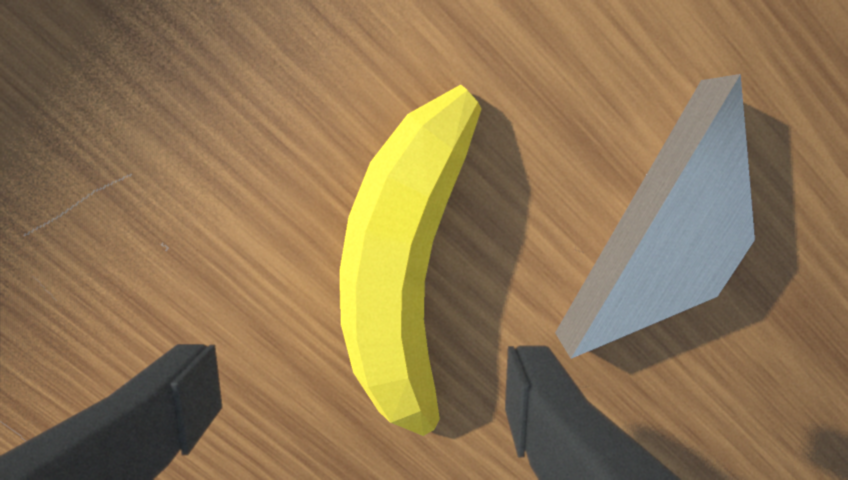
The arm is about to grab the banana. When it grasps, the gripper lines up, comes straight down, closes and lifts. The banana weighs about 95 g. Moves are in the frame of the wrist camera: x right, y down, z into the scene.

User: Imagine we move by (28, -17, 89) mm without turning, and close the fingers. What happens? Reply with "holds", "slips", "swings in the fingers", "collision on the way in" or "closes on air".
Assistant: collision on the way in
